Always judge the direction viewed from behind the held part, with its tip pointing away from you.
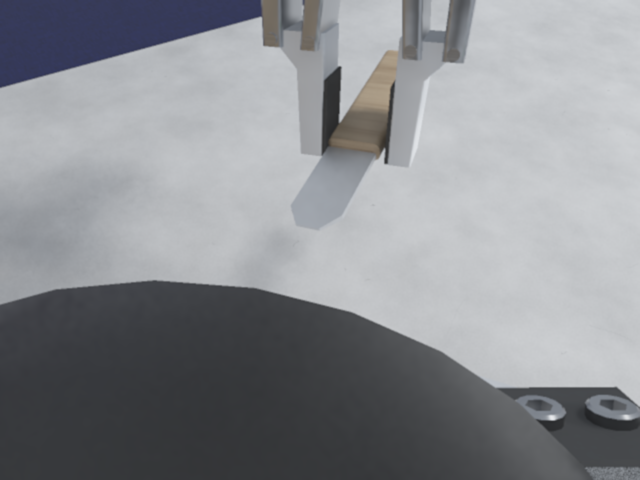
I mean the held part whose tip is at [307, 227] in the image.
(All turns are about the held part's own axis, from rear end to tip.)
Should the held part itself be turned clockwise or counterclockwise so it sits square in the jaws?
counterclockwise
